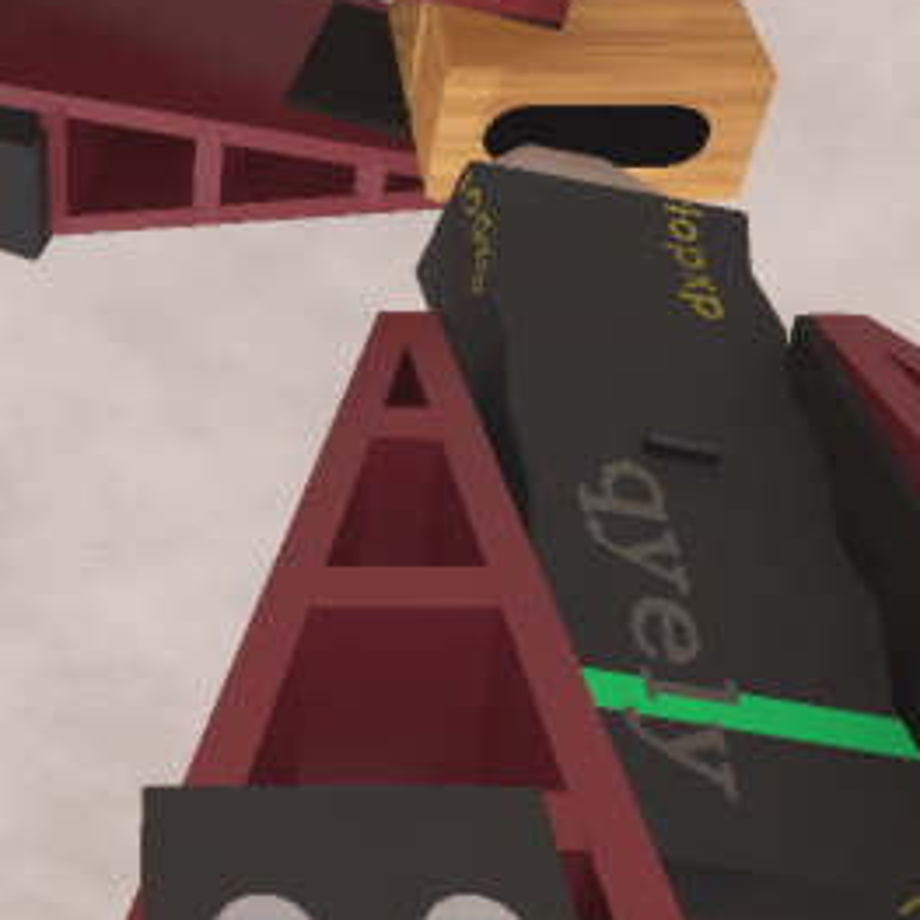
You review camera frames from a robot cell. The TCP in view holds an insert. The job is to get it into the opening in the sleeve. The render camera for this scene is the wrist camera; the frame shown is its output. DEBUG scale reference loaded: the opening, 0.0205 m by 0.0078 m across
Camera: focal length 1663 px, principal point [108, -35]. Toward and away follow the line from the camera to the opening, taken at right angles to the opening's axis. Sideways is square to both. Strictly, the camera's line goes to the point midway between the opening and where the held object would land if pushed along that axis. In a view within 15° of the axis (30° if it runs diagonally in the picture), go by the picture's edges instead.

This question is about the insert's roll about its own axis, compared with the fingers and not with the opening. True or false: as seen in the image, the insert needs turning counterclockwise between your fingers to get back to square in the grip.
True
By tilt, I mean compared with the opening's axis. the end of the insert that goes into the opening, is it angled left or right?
right
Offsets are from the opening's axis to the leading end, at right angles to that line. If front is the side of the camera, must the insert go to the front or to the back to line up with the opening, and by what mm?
To the back, 4.7 mm.
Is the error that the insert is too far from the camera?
No
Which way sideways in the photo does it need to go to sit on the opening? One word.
right
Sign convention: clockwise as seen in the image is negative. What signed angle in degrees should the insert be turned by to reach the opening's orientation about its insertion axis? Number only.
11
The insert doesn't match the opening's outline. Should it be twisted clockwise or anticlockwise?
anticlockwise
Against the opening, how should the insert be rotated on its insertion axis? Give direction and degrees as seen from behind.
Anticlockwise 11°
